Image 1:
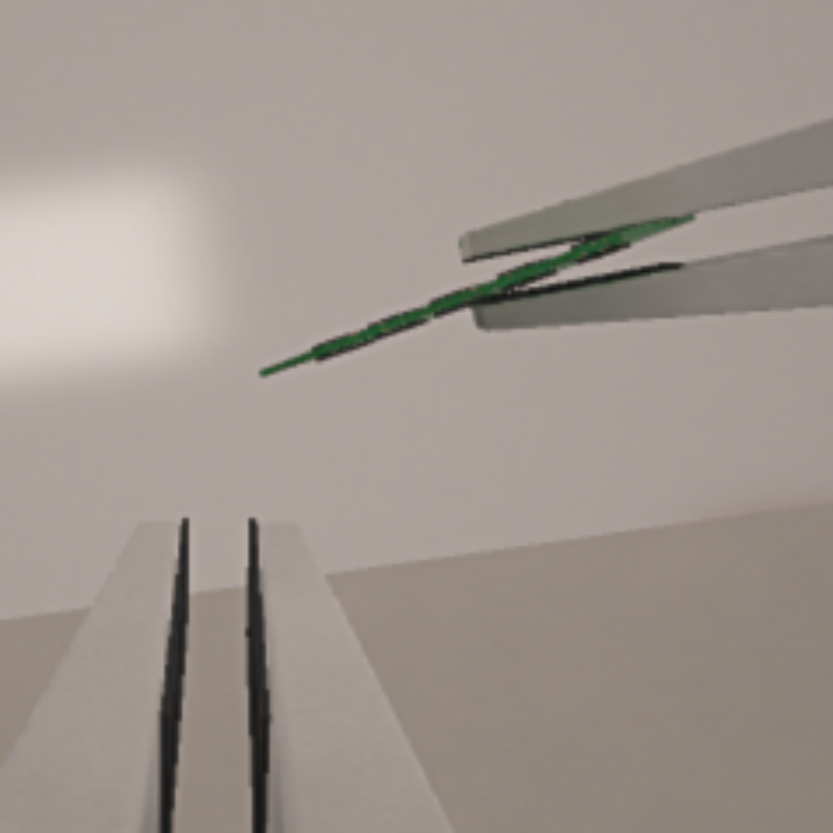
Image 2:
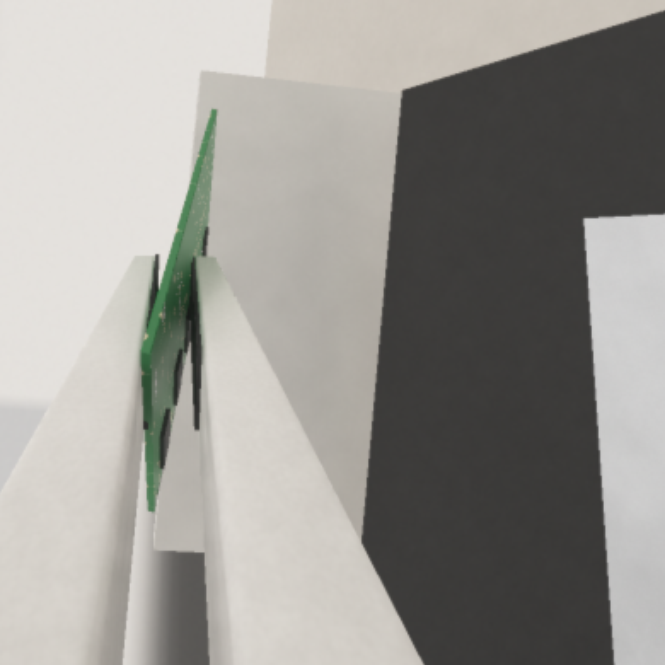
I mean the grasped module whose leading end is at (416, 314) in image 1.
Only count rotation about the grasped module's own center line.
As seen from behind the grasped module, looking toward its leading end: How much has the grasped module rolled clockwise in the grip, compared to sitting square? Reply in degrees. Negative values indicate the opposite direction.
10.8
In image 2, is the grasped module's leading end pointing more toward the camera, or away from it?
Away
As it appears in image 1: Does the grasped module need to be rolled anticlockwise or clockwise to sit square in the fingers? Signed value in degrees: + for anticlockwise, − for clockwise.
-10.8
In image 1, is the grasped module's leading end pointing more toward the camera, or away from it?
Toward
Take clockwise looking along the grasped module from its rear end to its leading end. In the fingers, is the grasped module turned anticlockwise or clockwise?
Clockwise
